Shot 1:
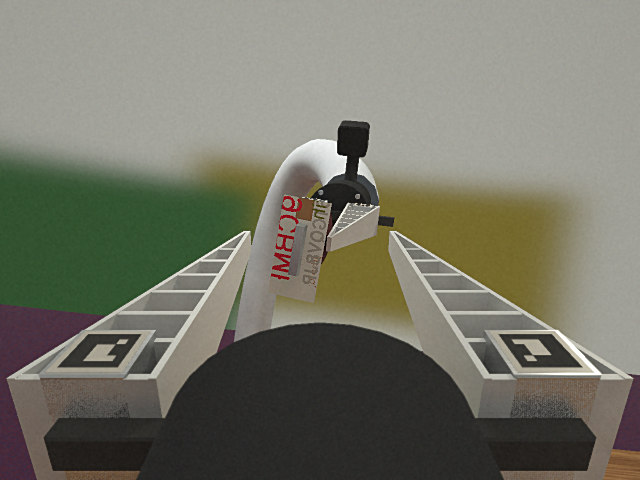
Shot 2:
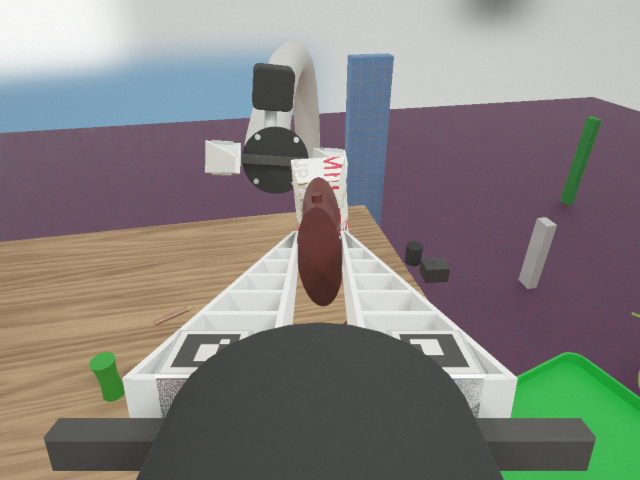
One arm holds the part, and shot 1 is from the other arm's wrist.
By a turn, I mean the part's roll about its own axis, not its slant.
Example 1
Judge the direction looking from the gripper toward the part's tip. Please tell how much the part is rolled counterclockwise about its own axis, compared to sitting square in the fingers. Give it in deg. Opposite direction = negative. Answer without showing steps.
4.2
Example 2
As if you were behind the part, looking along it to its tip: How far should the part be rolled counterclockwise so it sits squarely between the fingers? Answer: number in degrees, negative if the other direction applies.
-4.2
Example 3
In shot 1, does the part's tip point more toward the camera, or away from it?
Toward
